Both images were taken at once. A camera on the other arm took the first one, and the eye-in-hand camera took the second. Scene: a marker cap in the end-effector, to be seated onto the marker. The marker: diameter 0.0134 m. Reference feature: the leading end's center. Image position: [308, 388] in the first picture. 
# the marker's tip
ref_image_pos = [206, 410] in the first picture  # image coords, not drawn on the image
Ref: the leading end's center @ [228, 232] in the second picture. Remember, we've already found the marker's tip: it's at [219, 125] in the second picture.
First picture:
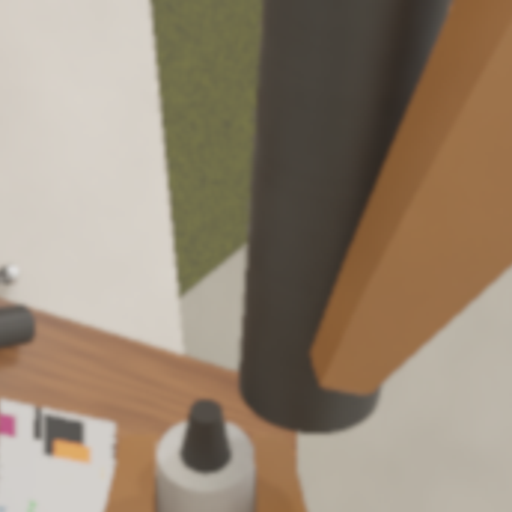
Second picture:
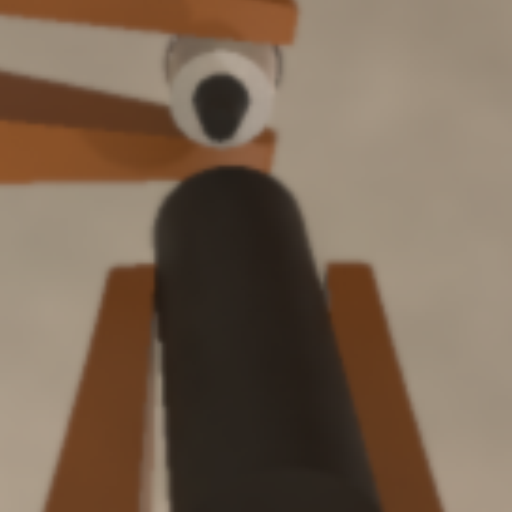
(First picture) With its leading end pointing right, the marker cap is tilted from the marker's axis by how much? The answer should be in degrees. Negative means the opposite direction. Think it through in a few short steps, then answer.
Leading end at [308, 388]
30 mm back along its center line: [335, 169]
If it were straight, that would be at [330, 185]
The difference has a component of 5.3 px right
At about 9.71 px/mm, that's 5.3 / 9.71 = 0.5 mm
Its back end leans asin(0.5 / 30) = 1° that way, so its leading end points left
Final answer: -1

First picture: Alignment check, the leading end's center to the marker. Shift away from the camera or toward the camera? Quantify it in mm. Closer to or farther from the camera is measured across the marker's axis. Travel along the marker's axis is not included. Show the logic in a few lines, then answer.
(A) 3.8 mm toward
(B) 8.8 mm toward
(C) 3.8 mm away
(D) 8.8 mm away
The first picture: leading end at [308, 388], marker at [206, 410]
The second picture: leading end at [228, 232], marker at [219, 125]
Let g be the gap along the axis, d the offset away from the first picture's camera, and s the offset to the right in the first picture
s ≈ 12.3 mm
In the first picture it looks 2.8 mm out along the axis: 0.68 g + 0.73 d - 0.05 s = 2.8
In the second picture it looks 1.8 mm across the axis (right is positive): 0.99 d - 0.16 s = 1.8
Solving: g = 0.9 mm, d = 3.8 mm
Final answer: A

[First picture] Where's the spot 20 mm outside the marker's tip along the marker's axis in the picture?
[207, 284]

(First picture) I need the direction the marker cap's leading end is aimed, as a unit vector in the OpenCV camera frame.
[-0.03, 0.76, 0.65]

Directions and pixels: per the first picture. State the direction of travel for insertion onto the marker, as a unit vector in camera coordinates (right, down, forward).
[-0.01, 0.69, 0.72]

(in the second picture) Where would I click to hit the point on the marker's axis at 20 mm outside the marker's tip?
[215, 199]

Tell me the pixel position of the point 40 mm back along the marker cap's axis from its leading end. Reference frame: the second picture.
[263, 444]

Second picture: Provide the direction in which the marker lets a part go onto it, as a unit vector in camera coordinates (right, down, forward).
[-0.01, -0.40, 0.92]

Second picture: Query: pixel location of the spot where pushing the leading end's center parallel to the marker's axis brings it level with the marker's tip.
[228, 229]

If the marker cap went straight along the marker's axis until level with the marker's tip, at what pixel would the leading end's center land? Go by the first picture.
[308, 393]

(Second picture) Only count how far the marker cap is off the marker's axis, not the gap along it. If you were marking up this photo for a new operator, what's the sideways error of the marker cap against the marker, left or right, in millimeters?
Right, 1.6 mm

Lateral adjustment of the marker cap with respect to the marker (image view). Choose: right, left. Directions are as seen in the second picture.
Left
